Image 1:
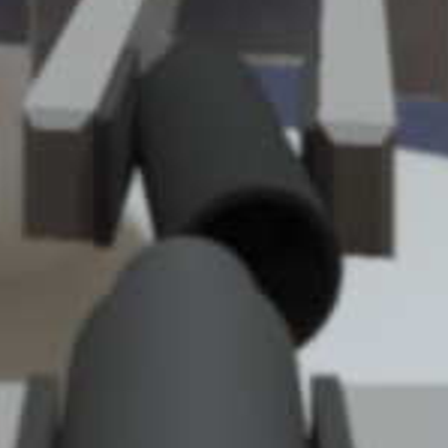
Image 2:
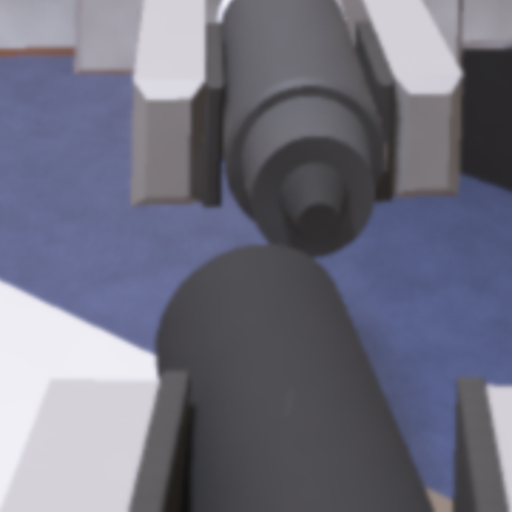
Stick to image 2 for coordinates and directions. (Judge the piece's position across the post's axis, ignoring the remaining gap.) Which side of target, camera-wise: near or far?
Far.
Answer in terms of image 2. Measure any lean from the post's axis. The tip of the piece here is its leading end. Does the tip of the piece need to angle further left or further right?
Further right
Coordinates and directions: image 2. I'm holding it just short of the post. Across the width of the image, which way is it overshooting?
To the left.
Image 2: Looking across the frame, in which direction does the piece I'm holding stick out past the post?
To the left.
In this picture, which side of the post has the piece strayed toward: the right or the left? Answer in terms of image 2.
It has strayed toward the left.
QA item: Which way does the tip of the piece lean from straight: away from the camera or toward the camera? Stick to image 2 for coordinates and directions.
The tip leans 2° toward the camera.
